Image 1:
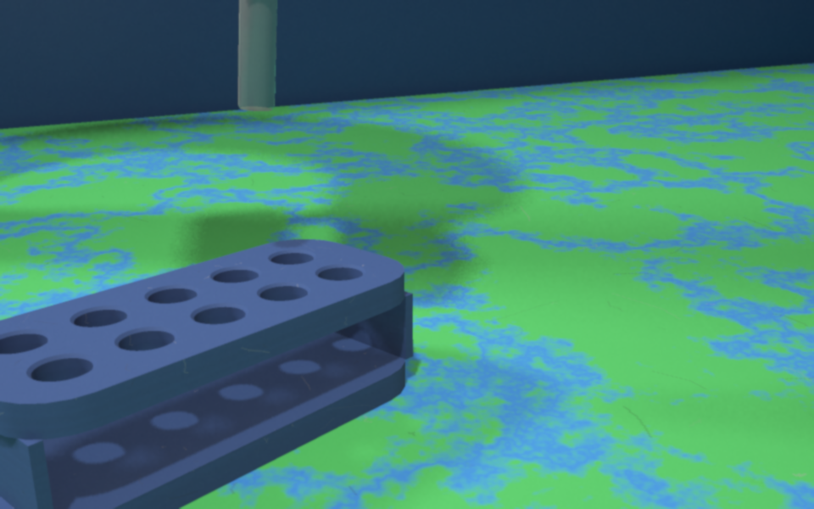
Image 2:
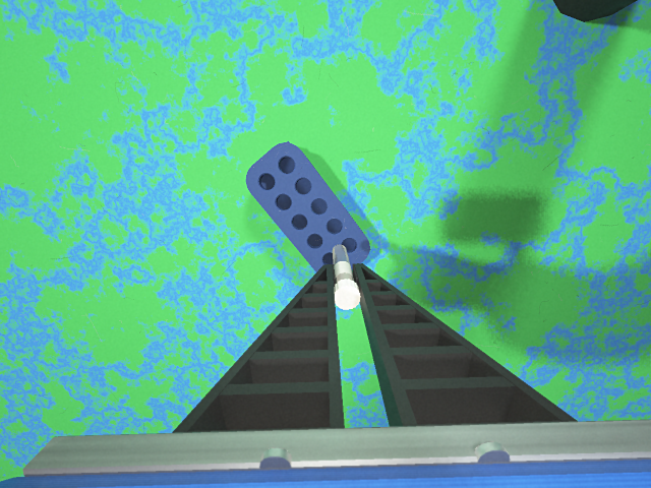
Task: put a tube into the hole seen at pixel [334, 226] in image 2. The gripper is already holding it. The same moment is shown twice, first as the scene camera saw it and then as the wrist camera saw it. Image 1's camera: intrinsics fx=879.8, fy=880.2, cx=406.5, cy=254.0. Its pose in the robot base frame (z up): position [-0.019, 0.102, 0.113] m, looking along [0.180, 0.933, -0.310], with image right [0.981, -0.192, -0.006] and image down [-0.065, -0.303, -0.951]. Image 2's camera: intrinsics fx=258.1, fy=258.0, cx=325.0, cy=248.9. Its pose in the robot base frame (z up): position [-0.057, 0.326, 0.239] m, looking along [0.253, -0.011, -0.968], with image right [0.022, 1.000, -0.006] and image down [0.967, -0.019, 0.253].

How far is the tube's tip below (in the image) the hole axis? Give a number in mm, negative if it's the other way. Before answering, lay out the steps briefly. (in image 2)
Tip at [339, 250], hole at [334, 226]
Gap along the axis ≈ 43.9 mm
Pushed straight in, it lands at [336, 236]
Its miss has a component of 9.8 px toward the bottom of the picture
Scale that way ≈ 1.22 px/mm
Offset = 9.8 / 1.22 = 8.0 mm
Answer: +8.0
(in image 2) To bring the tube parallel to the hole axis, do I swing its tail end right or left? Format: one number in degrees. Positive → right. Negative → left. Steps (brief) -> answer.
Tip at [339, 250]
50 mm back along its center line: [345, 286]
If it were straight, that would be at [344, 278]
The difference has a component of 1.2 px right
At about 2.18 px/mm, that's 1.2 / 2.18 = 0.6 mm
Its tail end leans asin(0.6 / 50) = 1° that way, so its tip points left
Answer: -1
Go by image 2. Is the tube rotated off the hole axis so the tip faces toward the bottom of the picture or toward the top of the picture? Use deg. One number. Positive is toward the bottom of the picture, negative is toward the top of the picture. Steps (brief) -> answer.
Tip at [339, 250]
50 mm back along its center line: [345, 286]
If it were straight, that would be at [344, 278]
The difference has a component of 7.9 px toward the bottom of the picture
At about 2.04 px/mm, that's 7.9 / 2.04 = 3.9 mm
Its tail end leans asin(3.9 / 50) = 4° that way, so its tip points toward the top of the picture
Answer: -4
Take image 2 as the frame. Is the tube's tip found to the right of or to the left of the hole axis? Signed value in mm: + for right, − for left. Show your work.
Tip at [339, 250], hole at [334, 226]
Gap along the axis ≈ 43.9 mm
Pushed straight in, it lands at [336, 236]
Its miss has a component of 2.5 px right
Scale that way ≈ 1.24 px/mm
Offset = 2.5 / 1.24 = 2.0 mm
Answer: +2.0
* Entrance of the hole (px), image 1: [235, 274]
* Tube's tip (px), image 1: [256, 108]
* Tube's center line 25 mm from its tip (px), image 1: [258, 8]
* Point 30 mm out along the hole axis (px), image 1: [228, 164]
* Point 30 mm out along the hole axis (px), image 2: [335, 234]
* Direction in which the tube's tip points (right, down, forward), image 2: [0.00, -0.33, 0.94]
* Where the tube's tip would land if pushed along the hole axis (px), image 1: [265, 270]
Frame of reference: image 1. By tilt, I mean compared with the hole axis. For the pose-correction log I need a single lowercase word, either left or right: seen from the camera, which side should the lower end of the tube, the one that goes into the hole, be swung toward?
right
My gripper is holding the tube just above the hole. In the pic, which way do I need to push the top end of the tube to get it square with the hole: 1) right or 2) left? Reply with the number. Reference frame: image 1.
2
